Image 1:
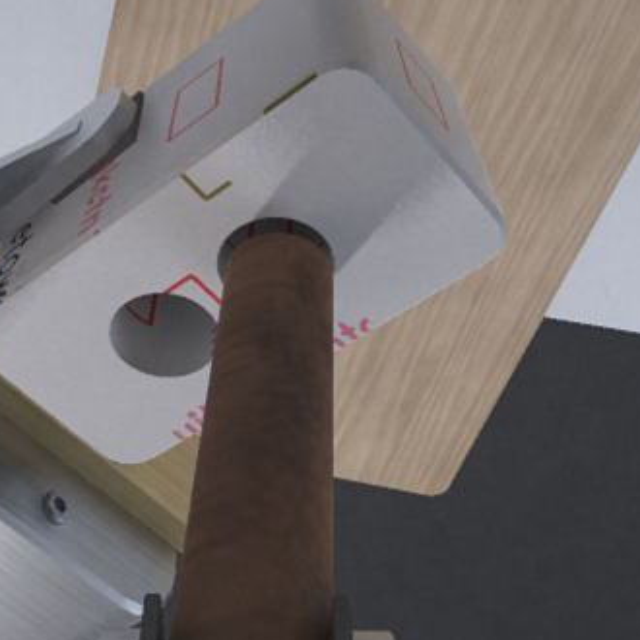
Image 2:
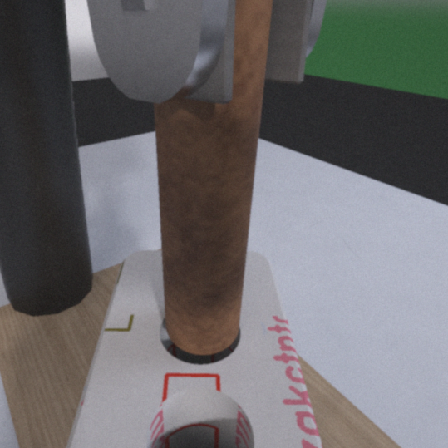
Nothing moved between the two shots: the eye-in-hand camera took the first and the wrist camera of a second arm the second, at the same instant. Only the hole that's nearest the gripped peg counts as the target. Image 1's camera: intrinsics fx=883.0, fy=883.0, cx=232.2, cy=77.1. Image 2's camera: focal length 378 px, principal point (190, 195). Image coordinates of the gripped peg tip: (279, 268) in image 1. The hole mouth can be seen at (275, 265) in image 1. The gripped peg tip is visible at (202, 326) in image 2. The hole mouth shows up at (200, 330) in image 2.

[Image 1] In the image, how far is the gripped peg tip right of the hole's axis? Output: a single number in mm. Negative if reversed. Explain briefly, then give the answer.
Tip at (279, 268), hole at (275, 265)
Gap along the axis ≈ 0.6 mm
Pushed straight in, it lands at (279, 265)
Its miss has a component of 4.3 px right
Scale that way ≈ 7.94 px/mm
Offset = 4.3 / 7.94 = 0.5 mm
Answer: 0.5
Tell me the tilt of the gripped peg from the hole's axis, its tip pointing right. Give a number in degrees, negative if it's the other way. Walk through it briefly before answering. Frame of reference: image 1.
Tip at (279, 268)
30 mm back along its center line: (263, 484)
If it were straight, that would be at (282, 472)
The difference has a component of 18.9 px left
At about 10.45 px/mm, that's 18.9 / 10.45 = 1.8 mm
Its rear end leans asin(1.8 / 30) = 3° that way, so its tip points right
Answer: 3
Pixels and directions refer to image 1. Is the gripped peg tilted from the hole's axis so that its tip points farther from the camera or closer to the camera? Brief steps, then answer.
If it were straight, the gripped peg would be seen about 39° from end-on
It's seen about 43° from end-on
Its rear end leans 43 - 39 = 4° farther from the camera, so its tip points closer to the camera
Answer: Closer
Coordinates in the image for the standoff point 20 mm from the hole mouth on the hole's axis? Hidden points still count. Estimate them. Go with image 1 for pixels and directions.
(276, 386)
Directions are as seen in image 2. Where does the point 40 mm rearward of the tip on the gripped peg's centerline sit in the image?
(207, 117)
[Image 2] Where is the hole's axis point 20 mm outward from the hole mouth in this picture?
(200, 238)
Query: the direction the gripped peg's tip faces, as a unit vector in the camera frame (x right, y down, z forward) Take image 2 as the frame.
[0.00, 0.85, 0.53]
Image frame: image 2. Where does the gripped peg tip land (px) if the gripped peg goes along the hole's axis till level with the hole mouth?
(202, 328)
